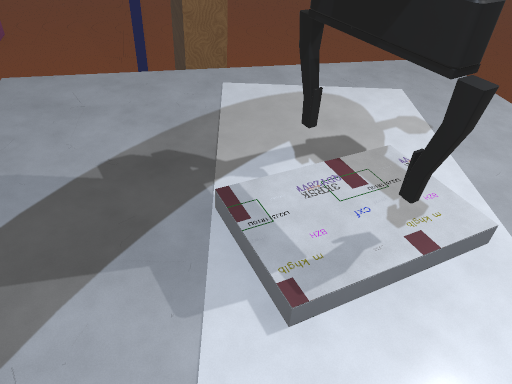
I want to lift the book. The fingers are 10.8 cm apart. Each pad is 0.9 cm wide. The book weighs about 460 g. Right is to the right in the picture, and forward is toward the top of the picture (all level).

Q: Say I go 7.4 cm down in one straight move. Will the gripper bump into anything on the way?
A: Yes.
